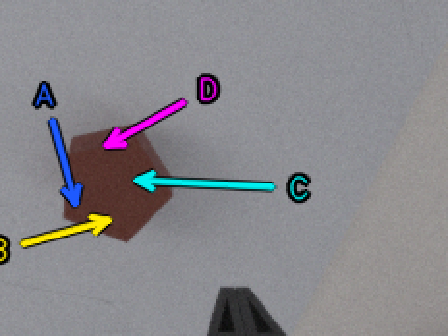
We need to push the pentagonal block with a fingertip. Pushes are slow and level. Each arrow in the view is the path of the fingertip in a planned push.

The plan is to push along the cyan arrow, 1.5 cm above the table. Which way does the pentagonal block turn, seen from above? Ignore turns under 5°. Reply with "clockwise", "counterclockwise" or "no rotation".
no rotation
